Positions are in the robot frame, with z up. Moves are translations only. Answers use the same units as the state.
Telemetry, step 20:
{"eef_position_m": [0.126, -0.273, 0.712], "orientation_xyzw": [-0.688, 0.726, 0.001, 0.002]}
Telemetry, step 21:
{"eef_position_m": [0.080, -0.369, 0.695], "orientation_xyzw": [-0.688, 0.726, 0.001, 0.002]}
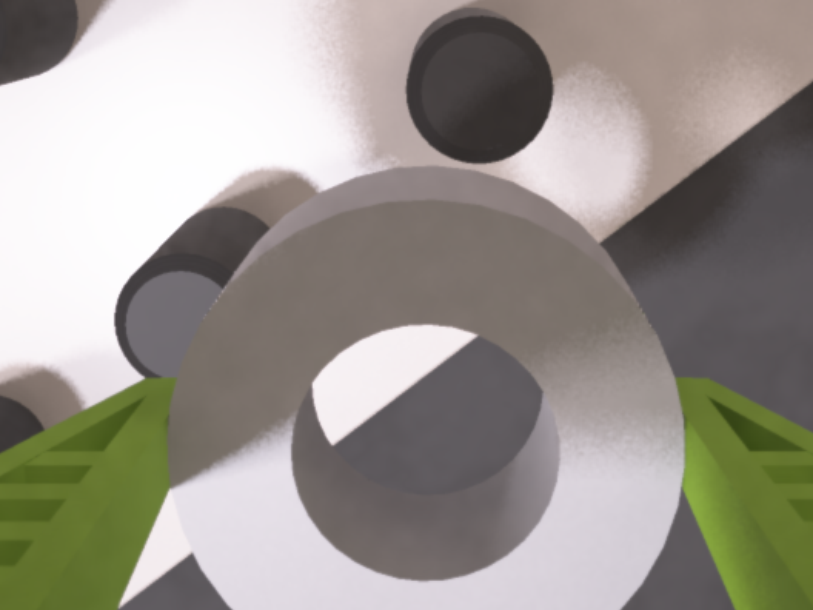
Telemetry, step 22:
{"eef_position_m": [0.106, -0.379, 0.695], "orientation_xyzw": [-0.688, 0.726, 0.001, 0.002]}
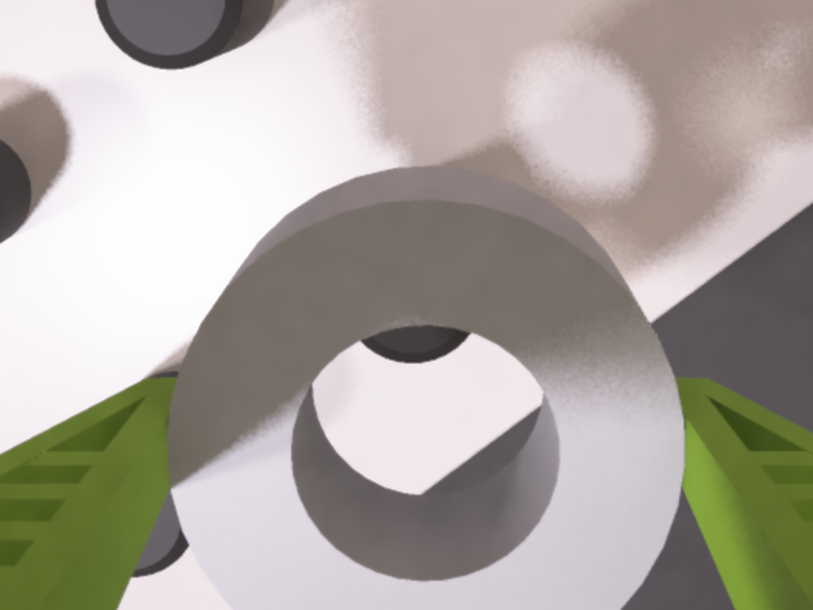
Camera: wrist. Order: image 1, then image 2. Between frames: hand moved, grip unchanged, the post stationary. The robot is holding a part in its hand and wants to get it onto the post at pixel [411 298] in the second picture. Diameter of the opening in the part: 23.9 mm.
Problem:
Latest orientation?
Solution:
[-0.688, 0.726, 0.001, 0.002]

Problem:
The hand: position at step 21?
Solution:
[0.080, -0.369, 0.695]

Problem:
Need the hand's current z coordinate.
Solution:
0.695
